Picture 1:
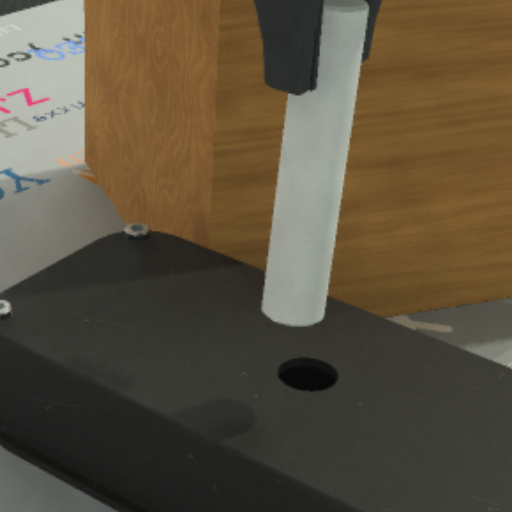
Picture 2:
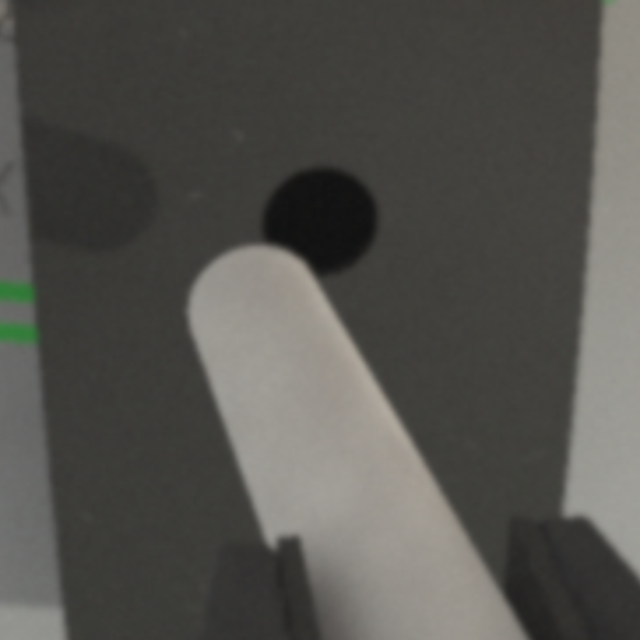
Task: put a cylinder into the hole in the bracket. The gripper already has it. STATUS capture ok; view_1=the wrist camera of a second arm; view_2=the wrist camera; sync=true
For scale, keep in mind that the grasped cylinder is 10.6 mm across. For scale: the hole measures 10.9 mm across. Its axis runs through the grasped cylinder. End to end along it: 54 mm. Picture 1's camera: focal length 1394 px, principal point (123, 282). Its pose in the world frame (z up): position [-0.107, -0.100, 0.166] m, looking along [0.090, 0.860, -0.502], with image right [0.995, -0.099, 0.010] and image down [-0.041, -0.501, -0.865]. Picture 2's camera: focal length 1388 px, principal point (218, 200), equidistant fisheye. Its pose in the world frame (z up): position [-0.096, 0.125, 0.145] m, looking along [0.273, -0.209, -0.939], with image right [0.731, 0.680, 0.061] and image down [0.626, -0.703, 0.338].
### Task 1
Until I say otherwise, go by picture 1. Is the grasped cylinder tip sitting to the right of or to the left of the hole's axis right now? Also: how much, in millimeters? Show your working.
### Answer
Tip at (292, 314), hole at (307, 374)
Gap along the axis ≈ 16.4 mm
Pushed straight in, it lands at (285, 393)
Its miss has a component of 20.1 px to the left
Scale that way ≈ 5.69 px/mm
Offset = 20.1 / 5.69 = 3.5 mm
Final answer: left, 3.5 mm
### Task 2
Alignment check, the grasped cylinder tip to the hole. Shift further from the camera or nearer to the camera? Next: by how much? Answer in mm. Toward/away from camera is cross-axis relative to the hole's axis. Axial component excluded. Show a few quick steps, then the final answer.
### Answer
Picture 1: tip at (292, 314), hole at (307, 374)
Picture 2: tip at (252, 304), hole at (320, 222)
Let g be the gap along the axis, d the offset away from picture 1's camera, and s the offset to the right in picture 1
s ≈ -3.5 mm
In picture 1 it looks 9.9 mm out along the axis: 0.83 g + 0.55 d = 9.9
In picture 2 it looks -7.4 mm across the axis (right is positive): 0.98 d + 0.21 s = -7.4
Solving: g = 16.4 mm, d = -6.8 mm
Final answer: further, 6.8 mm
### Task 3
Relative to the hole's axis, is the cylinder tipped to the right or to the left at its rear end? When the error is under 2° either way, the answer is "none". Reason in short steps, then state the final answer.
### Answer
Tip at (292, 314)
50 mm back along its center line: (331, 24)
If it were straight, that would be at (315, 32)
The difference has a component of 15.0 px to the right
At about 6.61 px/mm, that's 15.0 / 6.61 = 2.3 mm
Its rear end leans asin(2.3 / 50) = 3° that way, so its tip points to the left
Final answer: right
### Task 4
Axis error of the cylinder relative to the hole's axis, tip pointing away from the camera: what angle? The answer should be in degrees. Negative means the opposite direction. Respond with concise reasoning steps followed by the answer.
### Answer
If it were straight, the cylinder would be seen about 59° from end-on
It's seen about 64° from end-on
Its rear end leans 64 - 59 = 5° further from the camera, so its tip points nearer to the camera
Final answer: -5
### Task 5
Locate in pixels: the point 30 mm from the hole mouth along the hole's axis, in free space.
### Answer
(321, 226)
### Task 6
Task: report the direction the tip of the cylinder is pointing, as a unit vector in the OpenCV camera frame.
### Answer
[-0.07, 0.90, 0.43]
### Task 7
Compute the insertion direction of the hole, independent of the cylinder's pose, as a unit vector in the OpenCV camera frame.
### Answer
[-0.01, 0.86, 0.50]
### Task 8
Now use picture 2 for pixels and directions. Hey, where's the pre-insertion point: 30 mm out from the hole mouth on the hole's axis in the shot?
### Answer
(373, 369)
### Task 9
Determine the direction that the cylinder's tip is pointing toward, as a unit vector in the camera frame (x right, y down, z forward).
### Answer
[-0.16, -0.32, 0.93]
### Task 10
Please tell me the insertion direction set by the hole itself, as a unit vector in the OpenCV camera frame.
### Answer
[-0.06, -0.34, 0.94]
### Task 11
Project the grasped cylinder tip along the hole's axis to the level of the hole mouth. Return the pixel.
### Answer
(237, 231)
